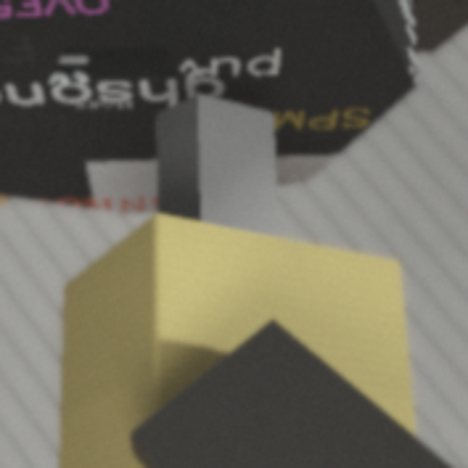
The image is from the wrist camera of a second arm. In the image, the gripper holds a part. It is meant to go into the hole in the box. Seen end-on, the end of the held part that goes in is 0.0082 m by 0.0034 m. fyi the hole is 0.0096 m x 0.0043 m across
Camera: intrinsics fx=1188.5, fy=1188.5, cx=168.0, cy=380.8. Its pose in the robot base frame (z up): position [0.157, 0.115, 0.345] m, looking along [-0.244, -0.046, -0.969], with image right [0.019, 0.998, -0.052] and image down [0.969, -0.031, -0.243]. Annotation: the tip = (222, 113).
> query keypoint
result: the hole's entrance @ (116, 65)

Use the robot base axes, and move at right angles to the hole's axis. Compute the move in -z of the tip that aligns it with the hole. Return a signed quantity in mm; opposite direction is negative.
-0.5

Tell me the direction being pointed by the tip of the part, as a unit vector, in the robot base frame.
[-1.00, 0.00, -0.02]

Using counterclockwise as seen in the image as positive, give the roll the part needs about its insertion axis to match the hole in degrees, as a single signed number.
30

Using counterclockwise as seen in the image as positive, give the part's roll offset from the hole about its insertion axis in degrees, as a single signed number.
-30

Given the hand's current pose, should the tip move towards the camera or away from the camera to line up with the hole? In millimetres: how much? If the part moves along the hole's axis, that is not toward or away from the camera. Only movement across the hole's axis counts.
Towards, 0.2 mm

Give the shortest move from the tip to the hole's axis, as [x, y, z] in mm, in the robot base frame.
[0.0, -7.0, 0.5]

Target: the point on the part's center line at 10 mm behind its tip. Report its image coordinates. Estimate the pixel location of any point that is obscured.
(227, 255)

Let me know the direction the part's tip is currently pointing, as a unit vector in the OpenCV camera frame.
[-0.02, -0.96, 0.27]

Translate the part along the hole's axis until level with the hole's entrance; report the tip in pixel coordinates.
(221, 64)

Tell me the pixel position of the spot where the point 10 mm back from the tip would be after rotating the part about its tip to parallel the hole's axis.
(227, 255)
